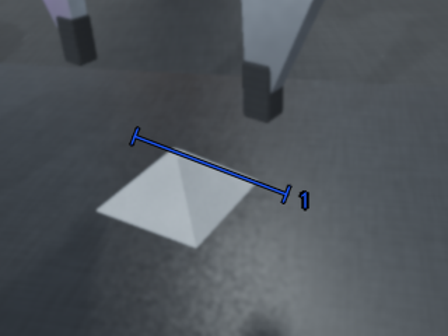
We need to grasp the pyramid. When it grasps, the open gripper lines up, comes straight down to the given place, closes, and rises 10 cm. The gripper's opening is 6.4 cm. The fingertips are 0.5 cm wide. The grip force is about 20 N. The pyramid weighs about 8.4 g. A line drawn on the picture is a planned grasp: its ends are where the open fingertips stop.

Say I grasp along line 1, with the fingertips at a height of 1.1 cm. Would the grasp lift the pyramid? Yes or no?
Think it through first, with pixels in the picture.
Open fingertips: (134, 136) and (286, 194)
Way in: clear.
The fingers overlap it by 0.4 cm from their tips.
They meet a corner or a slope.
That's too steep for friction to hold.
Answer: No
